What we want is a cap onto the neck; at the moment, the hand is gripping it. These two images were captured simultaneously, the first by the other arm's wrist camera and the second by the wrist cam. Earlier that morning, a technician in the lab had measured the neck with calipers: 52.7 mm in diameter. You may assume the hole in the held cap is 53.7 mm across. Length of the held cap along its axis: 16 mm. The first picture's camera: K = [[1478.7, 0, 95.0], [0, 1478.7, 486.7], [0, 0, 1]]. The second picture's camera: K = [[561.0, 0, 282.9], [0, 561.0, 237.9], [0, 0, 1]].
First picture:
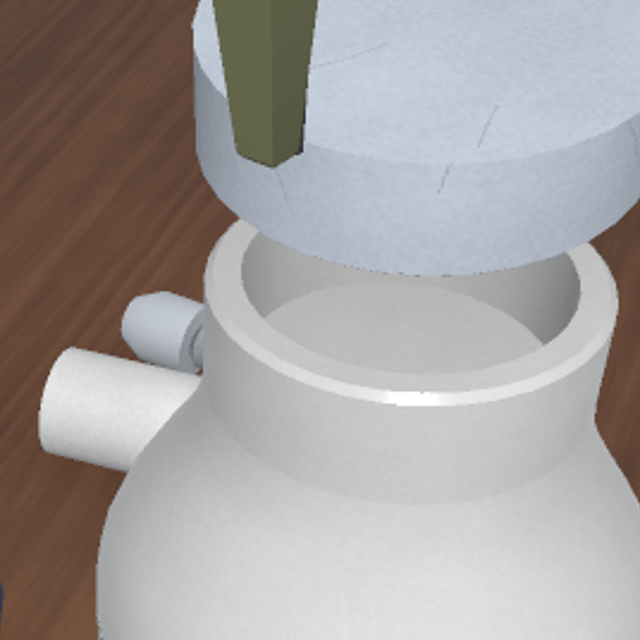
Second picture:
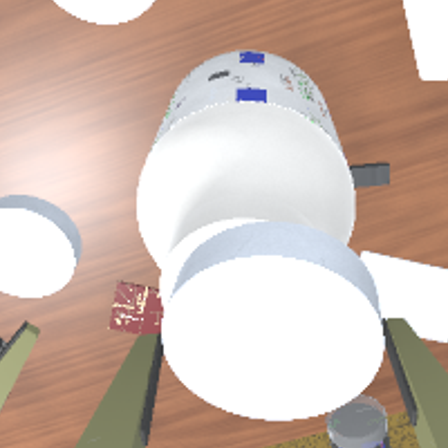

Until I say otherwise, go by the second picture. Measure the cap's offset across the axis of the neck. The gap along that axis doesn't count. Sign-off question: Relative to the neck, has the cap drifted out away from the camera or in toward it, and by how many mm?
In toward the camera, 5.9 mm
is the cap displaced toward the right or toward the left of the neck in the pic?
toward the right
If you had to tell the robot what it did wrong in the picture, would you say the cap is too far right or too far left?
I'd say it's too far right.
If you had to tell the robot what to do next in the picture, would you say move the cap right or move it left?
I'd say move it left.
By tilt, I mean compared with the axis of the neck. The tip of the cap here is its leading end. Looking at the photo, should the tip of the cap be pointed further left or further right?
It should be pointed further left.
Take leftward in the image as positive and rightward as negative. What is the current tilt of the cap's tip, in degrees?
-6°
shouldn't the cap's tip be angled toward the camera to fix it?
no
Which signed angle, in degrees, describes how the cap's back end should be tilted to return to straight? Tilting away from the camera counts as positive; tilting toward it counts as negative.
-3°
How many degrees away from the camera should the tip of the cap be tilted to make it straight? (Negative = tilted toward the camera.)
3°
